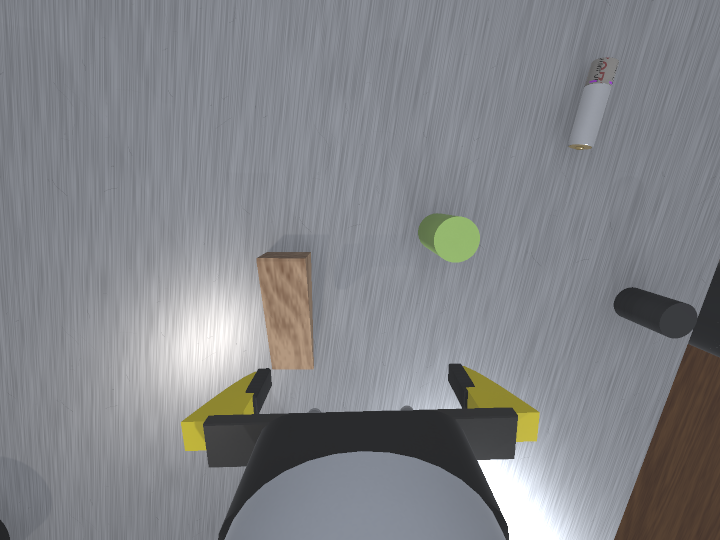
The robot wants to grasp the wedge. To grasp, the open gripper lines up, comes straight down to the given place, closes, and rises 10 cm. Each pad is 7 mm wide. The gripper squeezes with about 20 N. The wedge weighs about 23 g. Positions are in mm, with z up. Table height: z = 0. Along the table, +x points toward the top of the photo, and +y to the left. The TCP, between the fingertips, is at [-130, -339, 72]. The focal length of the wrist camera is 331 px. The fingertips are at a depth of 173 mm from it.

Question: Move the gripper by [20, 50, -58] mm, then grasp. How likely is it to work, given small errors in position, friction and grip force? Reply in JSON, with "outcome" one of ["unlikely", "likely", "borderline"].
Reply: {"outcome": "likely"}

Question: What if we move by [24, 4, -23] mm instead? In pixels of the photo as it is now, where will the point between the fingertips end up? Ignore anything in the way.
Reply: [353, 315]

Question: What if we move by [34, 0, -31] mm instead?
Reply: [359, 295]

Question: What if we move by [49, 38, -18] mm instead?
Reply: [290, 274]

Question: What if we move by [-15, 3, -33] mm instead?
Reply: [355, 369]

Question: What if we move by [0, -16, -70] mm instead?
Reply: [381, 325]

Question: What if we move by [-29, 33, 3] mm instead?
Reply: [298, 426]
